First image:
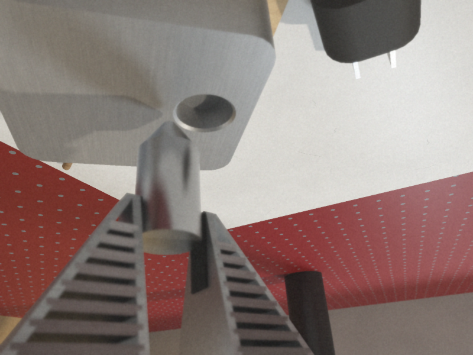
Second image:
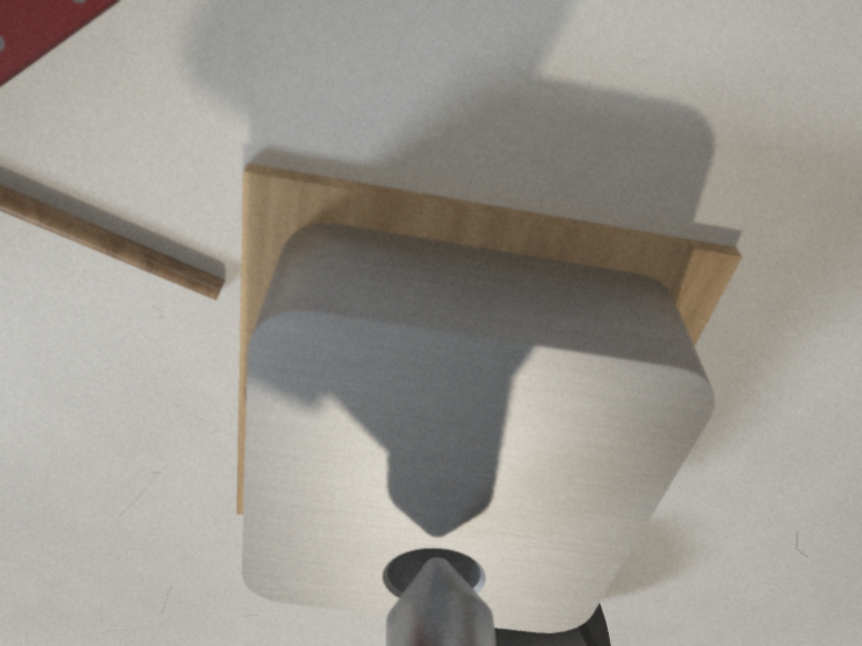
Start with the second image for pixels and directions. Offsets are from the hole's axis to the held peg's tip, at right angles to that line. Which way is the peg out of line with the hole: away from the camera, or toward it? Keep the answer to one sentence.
It is out of line toward the camera.
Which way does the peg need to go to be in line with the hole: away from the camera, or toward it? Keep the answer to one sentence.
It needs to go away from the camera.
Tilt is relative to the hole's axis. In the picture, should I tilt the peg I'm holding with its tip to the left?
No
